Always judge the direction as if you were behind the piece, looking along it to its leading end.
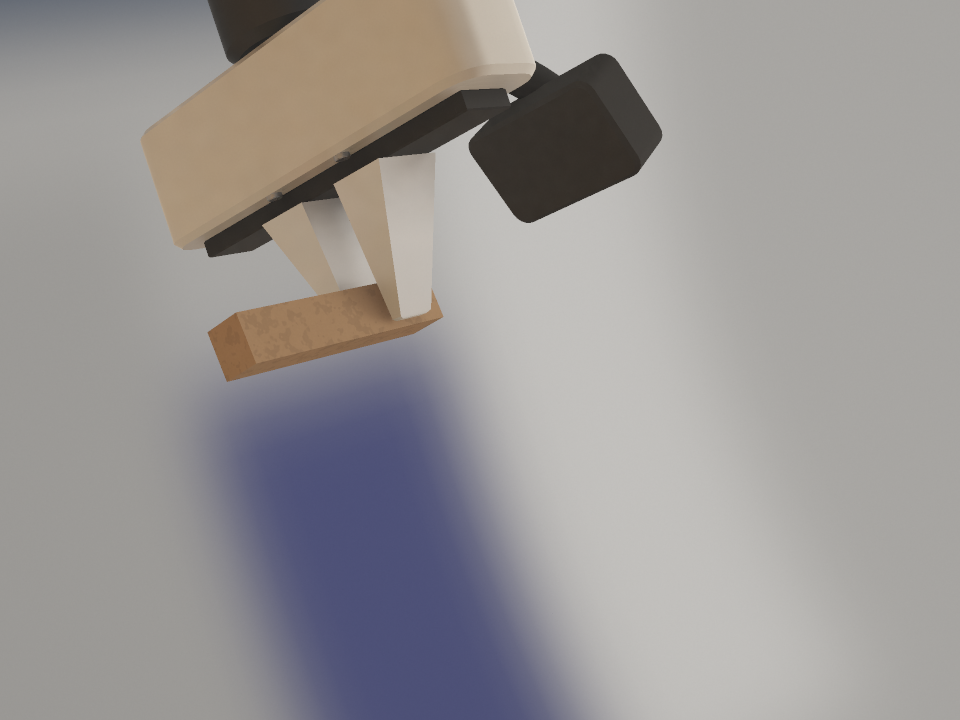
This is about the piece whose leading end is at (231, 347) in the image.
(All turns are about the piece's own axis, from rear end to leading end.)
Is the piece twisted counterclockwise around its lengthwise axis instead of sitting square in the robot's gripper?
No
